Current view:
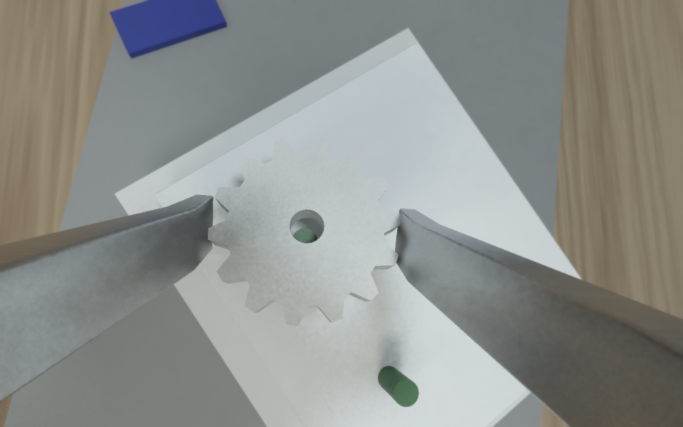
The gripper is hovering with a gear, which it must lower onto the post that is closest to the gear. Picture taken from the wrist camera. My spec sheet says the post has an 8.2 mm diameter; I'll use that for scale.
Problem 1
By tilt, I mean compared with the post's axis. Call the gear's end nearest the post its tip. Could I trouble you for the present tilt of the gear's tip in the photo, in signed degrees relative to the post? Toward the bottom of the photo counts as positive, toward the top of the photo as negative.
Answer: +5°
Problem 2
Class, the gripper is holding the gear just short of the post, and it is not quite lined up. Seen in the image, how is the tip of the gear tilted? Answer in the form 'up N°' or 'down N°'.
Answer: down 5°
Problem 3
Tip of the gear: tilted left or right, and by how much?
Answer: Right by 4°
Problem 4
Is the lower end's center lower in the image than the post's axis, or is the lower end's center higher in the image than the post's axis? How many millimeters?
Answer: higher, 2.2 mm
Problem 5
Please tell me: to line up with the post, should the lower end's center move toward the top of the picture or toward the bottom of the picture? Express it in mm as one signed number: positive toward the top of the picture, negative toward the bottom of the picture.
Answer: -2.2
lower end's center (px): (306, 233)
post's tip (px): (304, 241)
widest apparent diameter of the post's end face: 26 px
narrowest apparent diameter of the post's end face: 26 px
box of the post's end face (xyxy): [291, 228, 317, 254]
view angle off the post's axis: 6 degrees
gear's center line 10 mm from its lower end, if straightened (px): (309, 229)
